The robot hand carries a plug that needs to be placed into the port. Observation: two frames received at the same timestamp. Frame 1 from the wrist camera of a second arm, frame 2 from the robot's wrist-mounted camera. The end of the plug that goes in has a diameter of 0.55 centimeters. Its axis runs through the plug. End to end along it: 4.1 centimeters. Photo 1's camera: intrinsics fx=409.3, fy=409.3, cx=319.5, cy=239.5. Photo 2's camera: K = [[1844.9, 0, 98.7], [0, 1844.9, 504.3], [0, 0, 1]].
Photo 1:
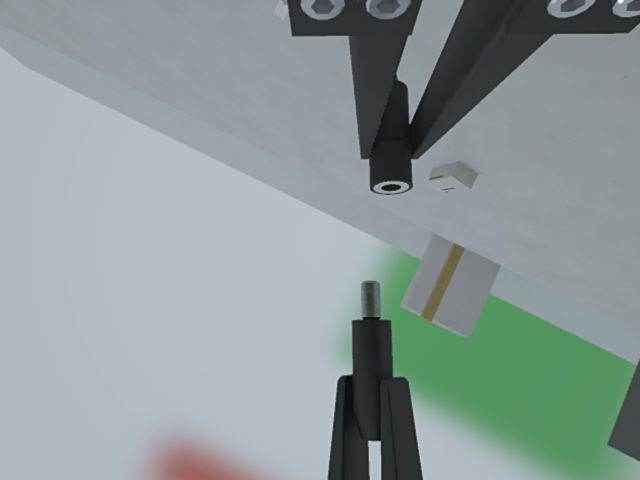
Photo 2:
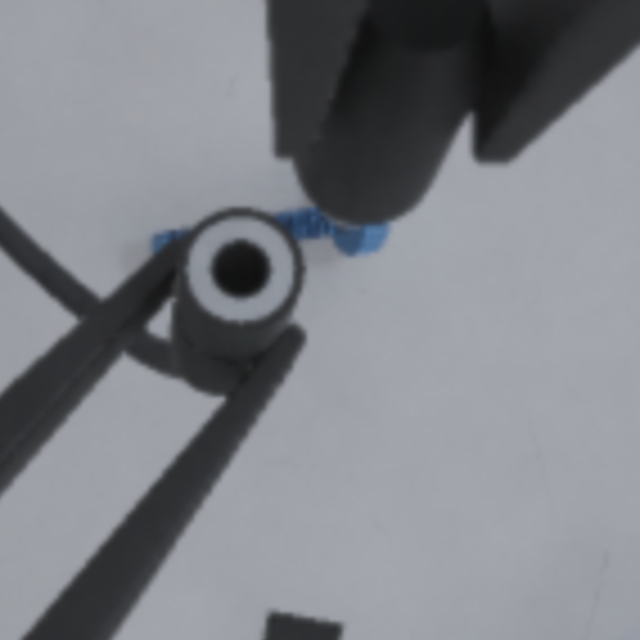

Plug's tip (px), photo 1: (370, 281)
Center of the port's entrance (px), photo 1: (391, 187)
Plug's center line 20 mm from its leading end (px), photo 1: (372, 354)
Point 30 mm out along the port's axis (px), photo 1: (394, 290)
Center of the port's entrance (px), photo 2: (240, 269)
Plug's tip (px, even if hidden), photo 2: (349, 198)
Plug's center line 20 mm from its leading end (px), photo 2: (380, 115)
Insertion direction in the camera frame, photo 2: [0.01, 0.14, 0.99]
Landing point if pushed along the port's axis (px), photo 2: (314, 283)
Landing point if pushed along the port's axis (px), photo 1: (368, 191)
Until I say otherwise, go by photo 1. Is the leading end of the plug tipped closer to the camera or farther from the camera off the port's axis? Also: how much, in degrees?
1° farther
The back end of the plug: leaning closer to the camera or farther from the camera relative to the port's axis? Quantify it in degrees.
1° closer
